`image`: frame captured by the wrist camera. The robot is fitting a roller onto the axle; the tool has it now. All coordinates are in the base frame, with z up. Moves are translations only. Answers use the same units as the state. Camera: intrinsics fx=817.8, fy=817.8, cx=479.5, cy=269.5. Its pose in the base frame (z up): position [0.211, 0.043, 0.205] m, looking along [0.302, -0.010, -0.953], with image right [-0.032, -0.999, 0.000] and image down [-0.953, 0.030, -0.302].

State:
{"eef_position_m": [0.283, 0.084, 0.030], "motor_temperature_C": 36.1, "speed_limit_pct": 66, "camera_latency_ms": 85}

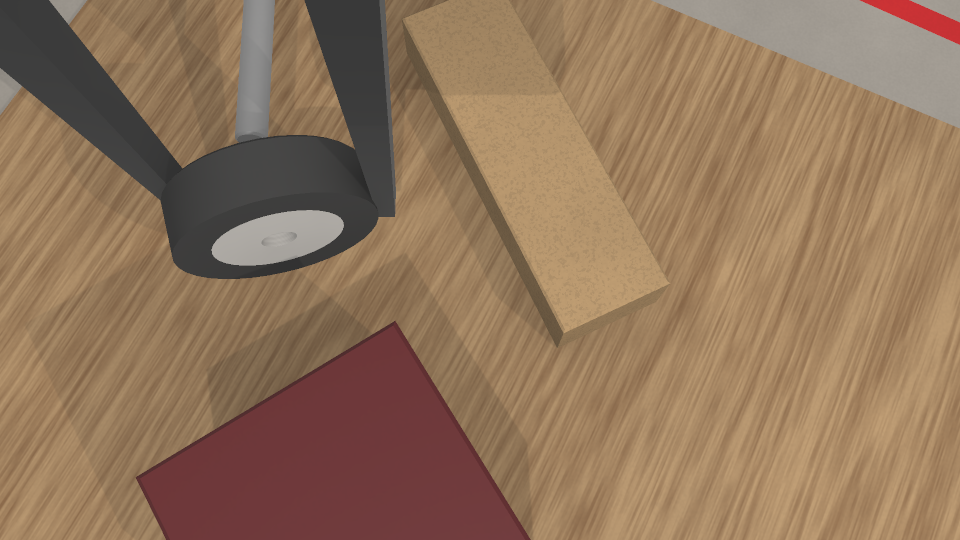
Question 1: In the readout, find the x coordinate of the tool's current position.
0.283 m
